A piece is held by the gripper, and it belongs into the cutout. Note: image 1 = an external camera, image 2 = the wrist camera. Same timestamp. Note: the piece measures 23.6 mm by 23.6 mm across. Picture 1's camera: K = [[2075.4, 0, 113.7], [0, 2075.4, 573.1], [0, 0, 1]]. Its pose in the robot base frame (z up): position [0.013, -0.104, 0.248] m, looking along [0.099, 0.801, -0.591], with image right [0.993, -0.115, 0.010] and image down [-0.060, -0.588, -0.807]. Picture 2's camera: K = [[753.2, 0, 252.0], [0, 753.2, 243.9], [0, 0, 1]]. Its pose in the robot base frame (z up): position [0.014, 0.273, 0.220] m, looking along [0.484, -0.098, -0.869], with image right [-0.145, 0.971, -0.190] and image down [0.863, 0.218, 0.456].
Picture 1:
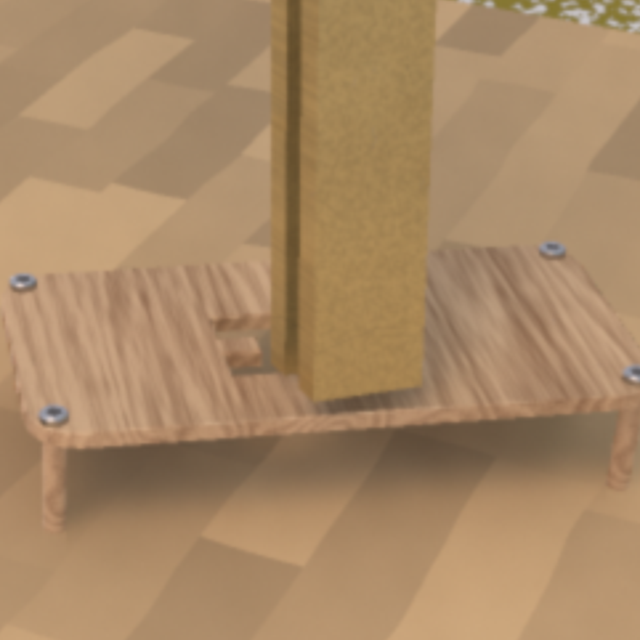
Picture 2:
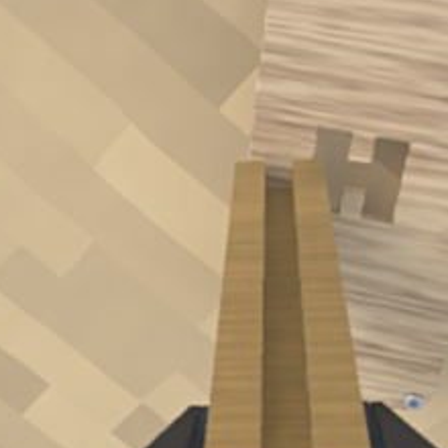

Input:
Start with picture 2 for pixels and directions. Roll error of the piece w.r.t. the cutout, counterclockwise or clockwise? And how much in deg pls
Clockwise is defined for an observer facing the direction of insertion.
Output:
counterclockwise, 9.2°
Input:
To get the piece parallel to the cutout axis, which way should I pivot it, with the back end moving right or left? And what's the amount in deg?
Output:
left, 9.6°
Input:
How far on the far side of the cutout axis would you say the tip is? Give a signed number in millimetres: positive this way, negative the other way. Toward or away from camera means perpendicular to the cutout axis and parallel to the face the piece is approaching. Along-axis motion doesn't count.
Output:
+11.5
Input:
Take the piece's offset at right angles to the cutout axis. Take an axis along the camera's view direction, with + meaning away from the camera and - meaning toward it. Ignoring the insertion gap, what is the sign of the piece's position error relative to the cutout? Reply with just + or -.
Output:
+
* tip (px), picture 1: (344, 374)
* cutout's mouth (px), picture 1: (278, 341)
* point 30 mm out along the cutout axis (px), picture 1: (287, 214)
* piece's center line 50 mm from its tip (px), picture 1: (349, 133)
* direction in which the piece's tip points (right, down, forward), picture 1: [0.03, 0.89, 0.45]
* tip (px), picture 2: (279, 199)
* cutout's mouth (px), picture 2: (356, 177)
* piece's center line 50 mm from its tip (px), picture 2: (282, 293)
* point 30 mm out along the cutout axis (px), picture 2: (347, 224)
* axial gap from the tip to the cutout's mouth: 2.9 mm
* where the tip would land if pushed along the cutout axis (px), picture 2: (281, 195)
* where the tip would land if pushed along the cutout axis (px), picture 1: (343, 386)
